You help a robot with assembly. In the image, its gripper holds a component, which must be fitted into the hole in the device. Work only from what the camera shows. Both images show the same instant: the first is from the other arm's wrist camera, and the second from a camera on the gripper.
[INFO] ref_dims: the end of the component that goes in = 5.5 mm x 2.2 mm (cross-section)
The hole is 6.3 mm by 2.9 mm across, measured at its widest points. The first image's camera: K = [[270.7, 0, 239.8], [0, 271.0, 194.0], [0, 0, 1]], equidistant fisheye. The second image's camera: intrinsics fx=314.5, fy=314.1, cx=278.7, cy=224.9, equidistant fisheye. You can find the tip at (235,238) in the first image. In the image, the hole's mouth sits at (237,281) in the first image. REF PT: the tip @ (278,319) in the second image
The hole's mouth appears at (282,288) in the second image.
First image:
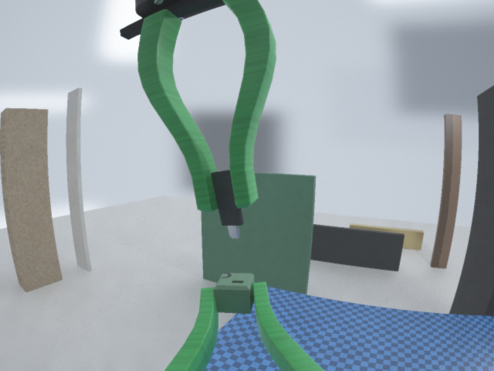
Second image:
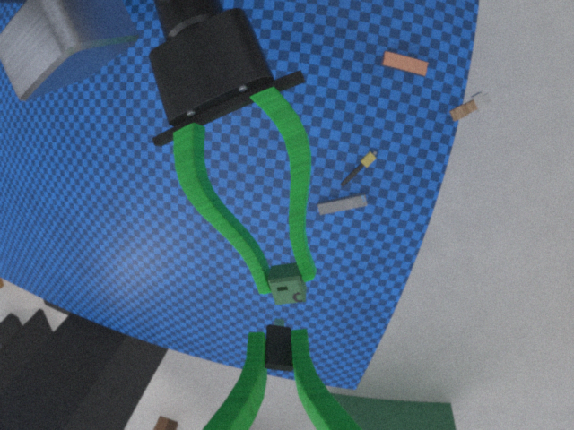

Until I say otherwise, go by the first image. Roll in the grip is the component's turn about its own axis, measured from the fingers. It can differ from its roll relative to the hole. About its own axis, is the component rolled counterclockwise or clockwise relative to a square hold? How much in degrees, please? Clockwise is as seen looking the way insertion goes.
Can't tell exactly from this view: probably between 38.0° clockwise and 8.0° clockwise. A closer look or another angle would help.
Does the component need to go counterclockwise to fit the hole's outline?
Yes
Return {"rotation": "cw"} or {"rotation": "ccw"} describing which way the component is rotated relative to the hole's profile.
{"rotation": "cw"}
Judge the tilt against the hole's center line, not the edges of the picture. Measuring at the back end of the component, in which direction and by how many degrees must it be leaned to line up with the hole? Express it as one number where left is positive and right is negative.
-7.8°
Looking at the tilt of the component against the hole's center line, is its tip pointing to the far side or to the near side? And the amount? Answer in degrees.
3.6° to the far side
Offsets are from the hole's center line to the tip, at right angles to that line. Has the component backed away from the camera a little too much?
Yes
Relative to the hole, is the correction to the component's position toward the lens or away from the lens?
Toward the lens
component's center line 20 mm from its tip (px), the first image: (227,200)
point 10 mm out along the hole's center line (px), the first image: (236,264)
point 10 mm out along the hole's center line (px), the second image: (280,299)
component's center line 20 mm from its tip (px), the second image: (279,345)
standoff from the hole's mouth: 23.8 mm
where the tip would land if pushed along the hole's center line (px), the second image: (283,291)
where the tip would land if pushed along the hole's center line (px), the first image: (238,280)
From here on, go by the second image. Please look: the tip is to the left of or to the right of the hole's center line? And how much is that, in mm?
0.6 mm right
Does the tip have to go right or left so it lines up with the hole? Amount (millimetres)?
0.6 mm left
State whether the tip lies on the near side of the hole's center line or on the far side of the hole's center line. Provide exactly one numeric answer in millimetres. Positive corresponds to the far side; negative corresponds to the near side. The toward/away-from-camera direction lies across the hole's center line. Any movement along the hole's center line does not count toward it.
1.9
